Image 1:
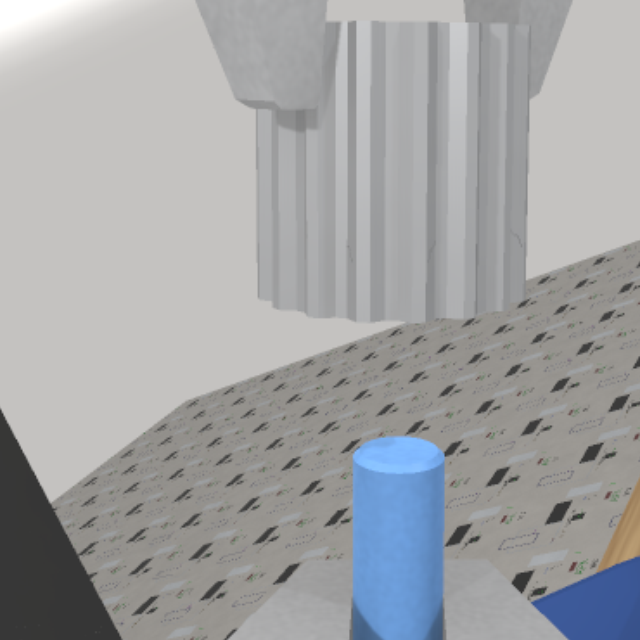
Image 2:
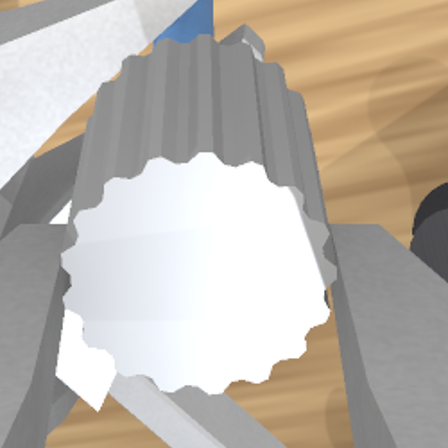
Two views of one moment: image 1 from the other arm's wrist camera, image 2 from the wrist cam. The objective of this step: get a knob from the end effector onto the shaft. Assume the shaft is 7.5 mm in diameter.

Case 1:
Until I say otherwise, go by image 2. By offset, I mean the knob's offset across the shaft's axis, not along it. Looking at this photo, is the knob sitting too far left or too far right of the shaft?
It's sitting too far right.

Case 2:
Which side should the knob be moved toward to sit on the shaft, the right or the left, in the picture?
left

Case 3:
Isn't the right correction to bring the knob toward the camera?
No

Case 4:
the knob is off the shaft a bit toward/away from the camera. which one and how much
toward, 2.8 mm
